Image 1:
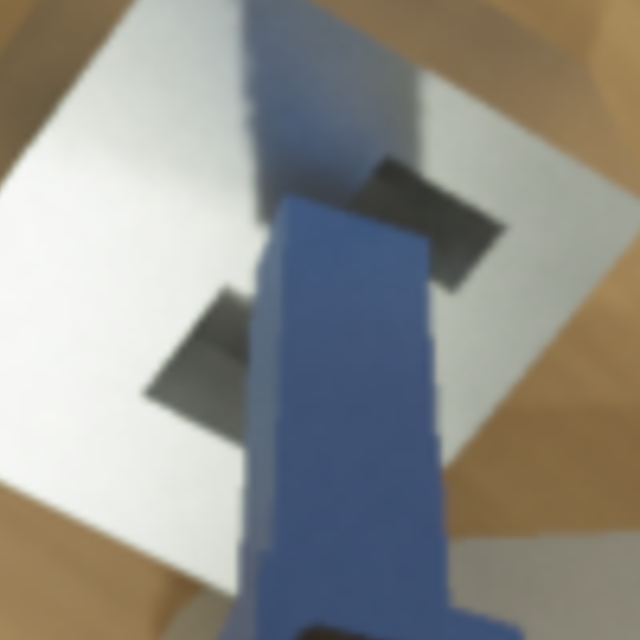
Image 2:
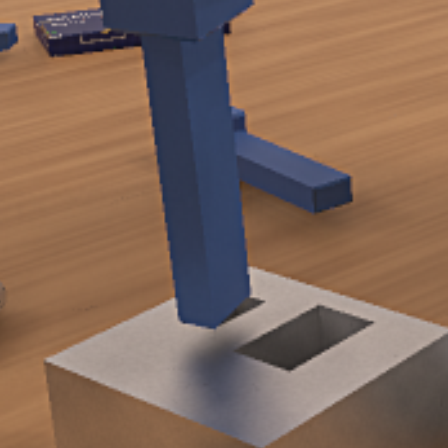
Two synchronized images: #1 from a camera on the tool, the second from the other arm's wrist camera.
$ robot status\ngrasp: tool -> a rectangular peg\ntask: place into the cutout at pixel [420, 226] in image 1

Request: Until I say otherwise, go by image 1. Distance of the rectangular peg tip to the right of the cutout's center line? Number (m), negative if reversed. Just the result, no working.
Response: -0.0069
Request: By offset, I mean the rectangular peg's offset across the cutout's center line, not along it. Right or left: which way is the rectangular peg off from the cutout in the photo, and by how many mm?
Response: Left, 6.9 mm
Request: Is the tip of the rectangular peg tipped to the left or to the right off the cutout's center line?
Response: right
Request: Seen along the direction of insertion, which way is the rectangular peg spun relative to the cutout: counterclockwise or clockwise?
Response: It's spun counterclockwise.
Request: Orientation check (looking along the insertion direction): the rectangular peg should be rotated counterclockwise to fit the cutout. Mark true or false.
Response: False
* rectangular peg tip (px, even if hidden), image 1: (340, 248)
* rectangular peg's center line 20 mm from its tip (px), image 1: (340, 382)
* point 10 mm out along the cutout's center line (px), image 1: (438, 286)
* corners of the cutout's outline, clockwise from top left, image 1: (386, 153), (509, 226), (453, 296), (330, 225)
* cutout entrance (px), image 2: (225, 309)
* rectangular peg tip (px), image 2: (215, 310)
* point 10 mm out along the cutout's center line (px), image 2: (220, 259)
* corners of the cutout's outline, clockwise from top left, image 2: (184, 317), (235, 292), (266, 301), (215, 328)
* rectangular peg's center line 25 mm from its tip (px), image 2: (200, 184)
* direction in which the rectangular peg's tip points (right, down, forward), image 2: [0.01, 0.90, 0.44]
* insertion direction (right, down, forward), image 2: [0.02, 0.94, 0.34]
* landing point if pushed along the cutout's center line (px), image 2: (217, 327)
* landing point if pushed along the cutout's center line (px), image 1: (336, 229)
